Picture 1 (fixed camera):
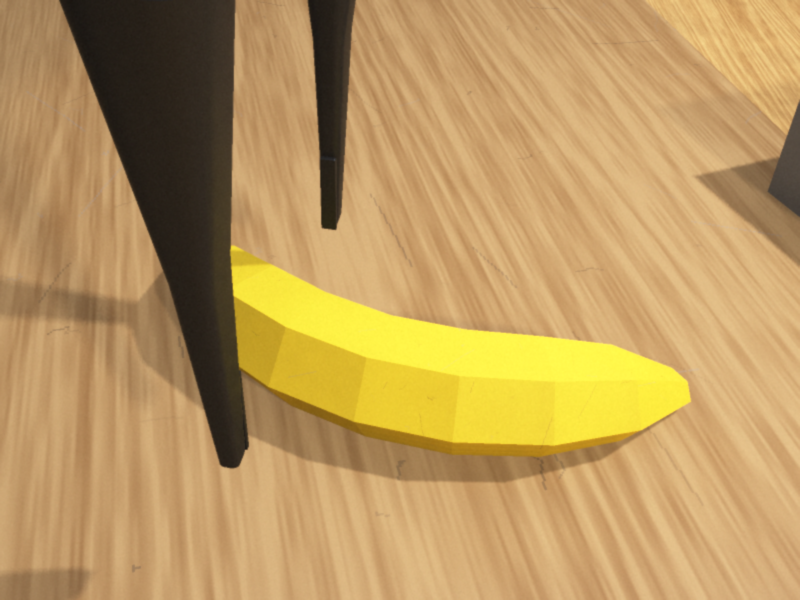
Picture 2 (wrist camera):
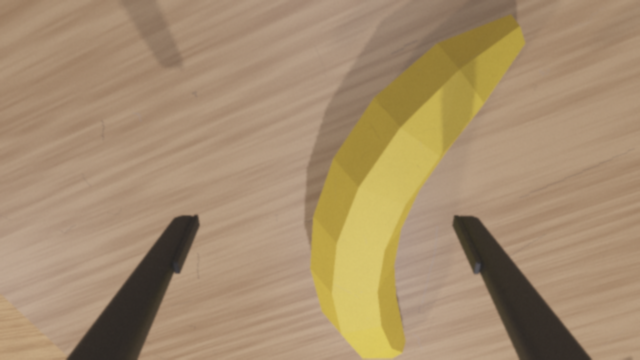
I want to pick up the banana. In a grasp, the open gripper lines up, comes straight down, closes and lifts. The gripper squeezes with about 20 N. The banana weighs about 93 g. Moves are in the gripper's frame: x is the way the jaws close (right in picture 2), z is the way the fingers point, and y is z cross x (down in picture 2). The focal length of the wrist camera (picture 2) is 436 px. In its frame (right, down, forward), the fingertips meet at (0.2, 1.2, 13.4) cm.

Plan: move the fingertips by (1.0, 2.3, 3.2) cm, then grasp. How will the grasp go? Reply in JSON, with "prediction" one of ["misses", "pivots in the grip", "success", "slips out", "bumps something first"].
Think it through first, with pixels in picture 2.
Open fingertips: (252, 221) and (449, 221)
Their height above the table: 1.0 cm
Way in: clear.
The fingers overlap it by 2.0 cm from their tips.
Width at the pads: 3.4 cm
Once gripped, the pads press on it about 10° from head-on.
Weight: about 93 g
Center of mass: (379, 224), 0.3 cm horizontally from the middle of where it's gripped
The pads can hold that.
Answer: {"prediction": "success"}

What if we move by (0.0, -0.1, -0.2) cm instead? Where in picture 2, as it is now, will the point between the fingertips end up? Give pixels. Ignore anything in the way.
(326, 222)

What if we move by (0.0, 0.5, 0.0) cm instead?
(325, 233)

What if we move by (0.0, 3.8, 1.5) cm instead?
(324, 279)

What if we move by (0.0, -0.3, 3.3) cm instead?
(325, 161)

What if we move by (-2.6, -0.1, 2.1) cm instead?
(251, 182)
